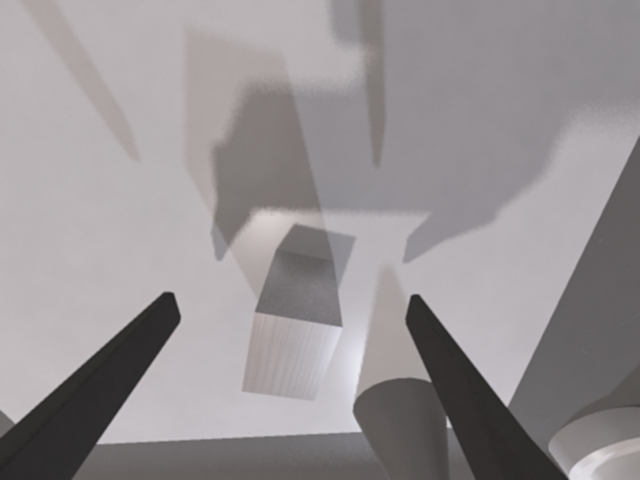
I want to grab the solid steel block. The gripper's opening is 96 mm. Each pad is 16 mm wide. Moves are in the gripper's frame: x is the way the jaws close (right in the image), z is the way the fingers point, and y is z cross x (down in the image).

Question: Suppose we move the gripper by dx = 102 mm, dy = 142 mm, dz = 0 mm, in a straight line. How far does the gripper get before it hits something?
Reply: About 46 mm

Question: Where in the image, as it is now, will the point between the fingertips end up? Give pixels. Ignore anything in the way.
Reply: [447, 468]

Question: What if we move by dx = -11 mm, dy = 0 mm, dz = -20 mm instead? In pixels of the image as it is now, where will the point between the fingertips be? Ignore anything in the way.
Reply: [256, 346]

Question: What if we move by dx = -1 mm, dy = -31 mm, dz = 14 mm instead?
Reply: [292, 225]

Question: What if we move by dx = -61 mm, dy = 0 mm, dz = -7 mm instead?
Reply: [133, 317]

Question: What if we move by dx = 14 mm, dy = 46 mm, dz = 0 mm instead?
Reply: [324, 378]

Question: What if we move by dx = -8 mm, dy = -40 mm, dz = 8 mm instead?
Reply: [271, 208]

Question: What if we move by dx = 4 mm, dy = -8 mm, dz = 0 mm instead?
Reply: [304, 291]
